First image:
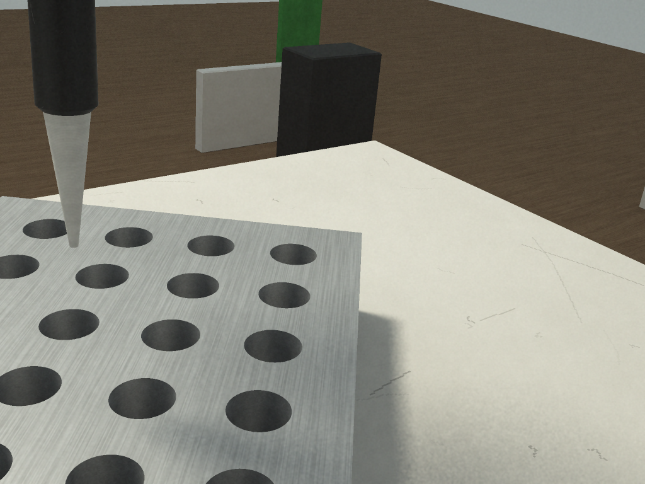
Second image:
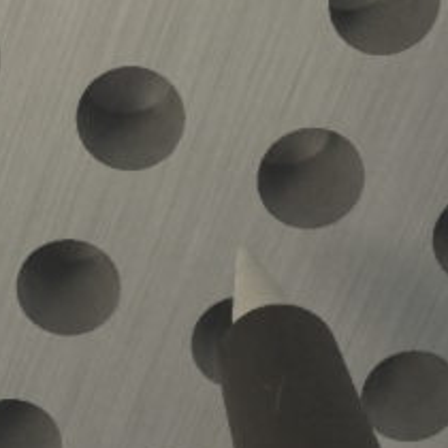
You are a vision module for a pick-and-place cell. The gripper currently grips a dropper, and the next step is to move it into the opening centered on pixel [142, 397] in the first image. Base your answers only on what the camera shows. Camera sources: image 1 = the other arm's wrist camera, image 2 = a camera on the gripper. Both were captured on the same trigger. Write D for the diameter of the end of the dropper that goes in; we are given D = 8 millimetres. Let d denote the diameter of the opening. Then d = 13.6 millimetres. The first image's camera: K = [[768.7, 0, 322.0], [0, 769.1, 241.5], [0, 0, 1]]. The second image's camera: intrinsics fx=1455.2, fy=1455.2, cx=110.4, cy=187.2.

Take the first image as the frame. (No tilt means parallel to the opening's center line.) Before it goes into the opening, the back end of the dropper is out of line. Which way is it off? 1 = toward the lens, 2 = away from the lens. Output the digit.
2

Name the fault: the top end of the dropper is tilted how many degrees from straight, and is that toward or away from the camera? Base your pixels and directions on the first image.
1.9 degrees away from the camera

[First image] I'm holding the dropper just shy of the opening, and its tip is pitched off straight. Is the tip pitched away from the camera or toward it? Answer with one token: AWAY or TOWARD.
TOWARD

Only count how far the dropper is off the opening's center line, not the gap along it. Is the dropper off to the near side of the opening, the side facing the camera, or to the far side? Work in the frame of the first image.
far

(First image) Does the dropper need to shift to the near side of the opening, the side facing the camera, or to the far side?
near

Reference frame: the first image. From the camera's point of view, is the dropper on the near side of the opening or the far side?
The far side.

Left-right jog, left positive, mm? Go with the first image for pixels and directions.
-12 mm

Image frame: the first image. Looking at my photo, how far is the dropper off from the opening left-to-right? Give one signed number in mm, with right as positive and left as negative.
-12 mm

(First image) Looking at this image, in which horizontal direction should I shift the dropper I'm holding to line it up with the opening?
To the right.
